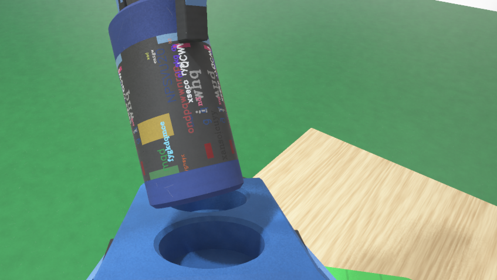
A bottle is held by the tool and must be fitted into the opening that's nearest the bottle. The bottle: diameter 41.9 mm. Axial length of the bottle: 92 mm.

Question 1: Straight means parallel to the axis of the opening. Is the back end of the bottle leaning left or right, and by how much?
Left, 10.8°

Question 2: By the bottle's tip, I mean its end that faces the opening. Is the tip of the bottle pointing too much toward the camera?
Yes

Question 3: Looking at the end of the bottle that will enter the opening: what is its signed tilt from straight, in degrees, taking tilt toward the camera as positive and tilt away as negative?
15.8°

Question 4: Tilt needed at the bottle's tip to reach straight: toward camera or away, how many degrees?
Away, 15.8°

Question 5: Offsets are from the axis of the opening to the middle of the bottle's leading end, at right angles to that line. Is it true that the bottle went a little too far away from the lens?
Yes

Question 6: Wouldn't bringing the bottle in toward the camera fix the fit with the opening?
Yes

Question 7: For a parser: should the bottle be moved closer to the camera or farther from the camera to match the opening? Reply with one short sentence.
It should be moved closer to the camera.

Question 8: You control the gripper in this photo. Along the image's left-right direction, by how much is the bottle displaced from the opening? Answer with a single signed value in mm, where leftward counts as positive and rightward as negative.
+4.8 mm
